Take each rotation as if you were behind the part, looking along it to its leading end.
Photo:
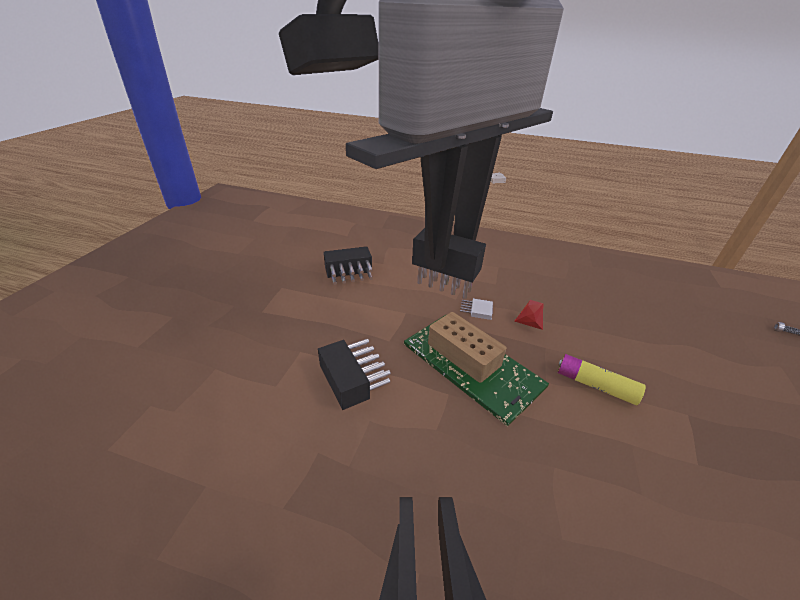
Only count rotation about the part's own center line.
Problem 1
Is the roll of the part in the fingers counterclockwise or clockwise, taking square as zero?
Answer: counterclockwise
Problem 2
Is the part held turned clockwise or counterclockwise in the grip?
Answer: counterclockwise
